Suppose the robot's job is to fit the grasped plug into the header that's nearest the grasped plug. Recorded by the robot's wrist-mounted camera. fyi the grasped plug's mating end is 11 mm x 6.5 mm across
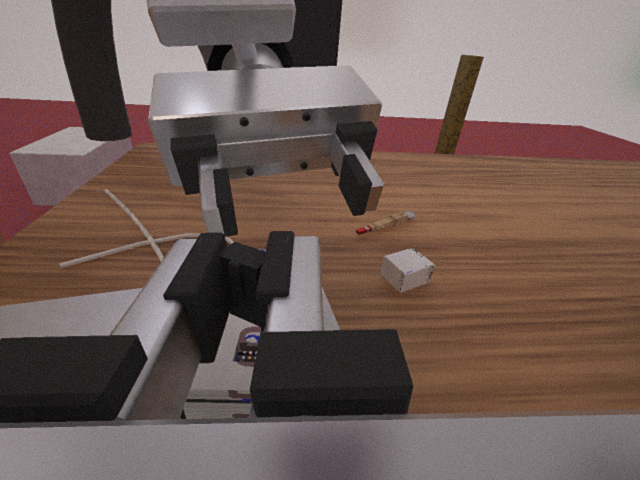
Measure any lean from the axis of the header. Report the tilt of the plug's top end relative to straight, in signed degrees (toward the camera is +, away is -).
-2°
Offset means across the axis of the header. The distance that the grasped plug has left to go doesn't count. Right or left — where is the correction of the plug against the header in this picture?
Left
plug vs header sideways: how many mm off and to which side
1 mm, right
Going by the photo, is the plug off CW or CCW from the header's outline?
It's off 28° CW.
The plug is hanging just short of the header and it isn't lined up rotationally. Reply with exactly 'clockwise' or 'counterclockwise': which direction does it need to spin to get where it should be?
counterclockwise
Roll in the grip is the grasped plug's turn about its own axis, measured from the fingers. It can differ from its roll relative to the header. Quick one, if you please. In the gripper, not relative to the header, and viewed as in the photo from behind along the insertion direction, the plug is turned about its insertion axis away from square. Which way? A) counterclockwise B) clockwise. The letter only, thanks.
B
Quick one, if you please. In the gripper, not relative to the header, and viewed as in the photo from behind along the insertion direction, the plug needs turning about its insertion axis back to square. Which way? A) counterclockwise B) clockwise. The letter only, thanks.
A
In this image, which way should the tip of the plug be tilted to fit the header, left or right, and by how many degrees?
Left, 3 degrees
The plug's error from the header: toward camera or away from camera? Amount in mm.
Toward camera, 2 mm.
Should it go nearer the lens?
No
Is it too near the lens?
Yes
